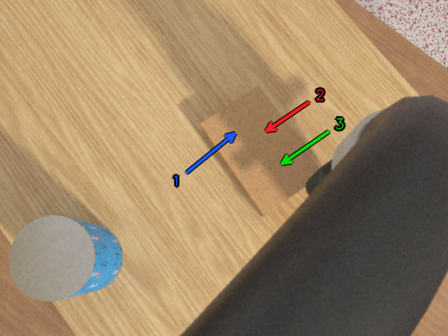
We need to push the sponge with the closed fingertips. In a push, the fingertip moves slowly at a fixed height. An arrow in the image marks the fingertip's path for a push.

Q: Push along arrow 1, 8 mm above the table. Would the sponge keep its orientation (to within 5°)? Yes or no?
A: No
